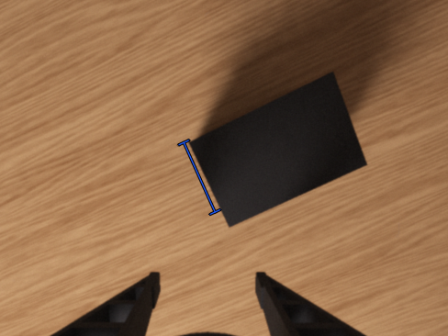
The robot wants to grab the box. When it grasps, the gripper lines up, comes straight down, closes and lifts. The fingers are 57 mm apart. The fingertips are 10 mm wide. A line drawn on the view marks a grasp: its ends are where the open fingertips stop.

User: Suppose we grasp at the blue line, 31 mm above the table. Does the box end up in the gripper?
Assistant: No
